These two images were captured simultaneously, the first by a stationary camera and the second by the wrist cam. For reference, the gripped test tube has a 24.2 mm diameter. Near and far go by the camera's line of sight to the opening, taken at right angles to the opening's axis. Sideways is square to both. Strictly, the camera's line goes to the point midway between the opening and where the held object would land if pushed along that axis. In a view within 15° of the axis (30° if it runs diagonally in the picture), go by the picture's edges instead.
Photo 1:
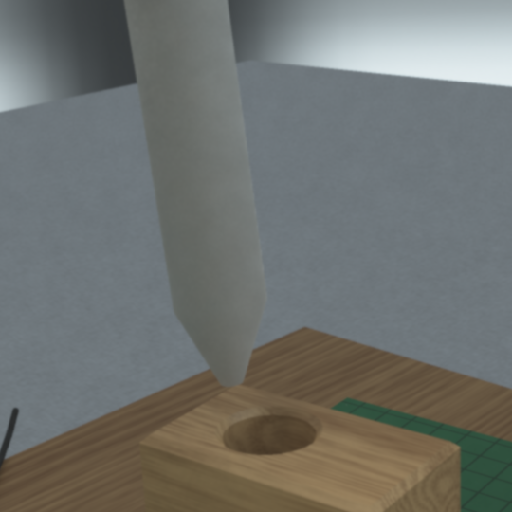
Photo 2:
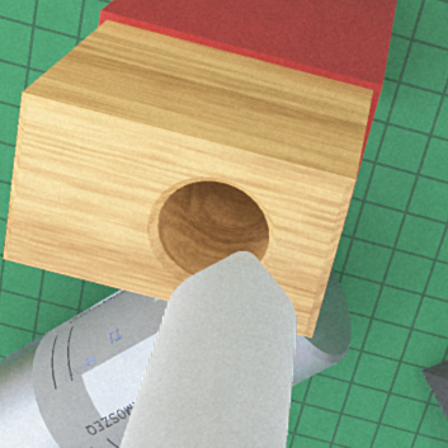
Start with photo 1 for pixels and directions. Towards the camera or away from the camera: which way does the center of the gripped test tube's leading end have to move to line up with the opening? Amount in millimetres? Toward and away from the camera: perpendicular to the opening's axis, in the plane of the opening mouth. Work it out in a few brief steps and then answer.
Photo 1: leading end at [231, 382], opening at [268, 429]
Photo 2: leading end at [243, 264], opening at [211, 235]
Let g be the gap along the axis, d the offset away from photo 1's camera, and s the offset to the right in photo 1
s ≈ -8.9 mm
In photo 1 it looks 12.7 mm out along the axis: 0.9 g + 0.45 d + 0.01 s = 12.7
In photo 2 it looks 8.3 mm across the axis (right is positive): 0.76 d - 0.65 s = 8.3
Solving: g = 12.6 mm, d = 3.3 mm
Answer: towards, 3.3 mm
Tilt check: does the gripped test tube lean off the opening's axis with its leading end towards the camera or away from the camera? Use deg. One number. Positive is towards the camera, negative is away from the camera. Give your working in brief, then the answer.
If it were straight, the gripped test tube would be seen about 66° from end-on
It's seen about 68° from end-on
Its tail end leans 68 - 66 = 2° away from the camera, so its leading end points towards the camera
Answer: 2
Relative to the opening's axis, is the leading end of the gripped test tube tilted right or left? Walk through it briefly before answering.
Leading end at [231, 382]
50 mm back along its center line: [204, 196]
If it were straight, that would be at [220, 196]
The difference has a component of 15.8 px left
At about 4.03 px/mm, that's 15.8 / 4.03 = 3.9 mm
Its tail end leans asin(3.9 / 50) = 4° that way, so its leading end points right
Answer: right
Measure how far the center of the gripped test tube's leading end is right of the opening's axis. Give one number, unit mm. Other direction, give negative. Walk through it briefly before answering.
Leading end at [231, 382], opening at [268, 429]
Gap along the axis ≈ 12.7 mm
Pushed straight in, it lands at [234, 426]
Its miss has a component of 34.0 px left
Scale that way ≈ 3.81 px/mm
Offset = 34.0 / 3.81 = 8.9 mm
Answer: -8.9
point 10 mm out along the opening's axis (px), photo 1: [267, 394]
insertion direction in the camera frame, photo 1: [0.05, 0.95, 0.31]
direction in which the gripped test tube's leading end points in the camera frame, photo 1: [0.13, 0.95, 0.28]
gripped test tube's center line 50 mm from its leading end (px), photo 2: [209, 426]
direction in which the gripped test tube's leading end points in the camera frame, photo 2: [-0.01, -0.39, 0.92]
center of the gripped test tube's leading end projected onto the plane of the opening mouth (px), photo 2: [254, 234]
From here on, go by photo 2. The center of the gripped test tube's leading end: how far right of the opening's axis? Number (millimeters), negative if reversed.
8.5
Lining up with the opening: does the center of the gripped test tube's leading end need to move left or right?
left
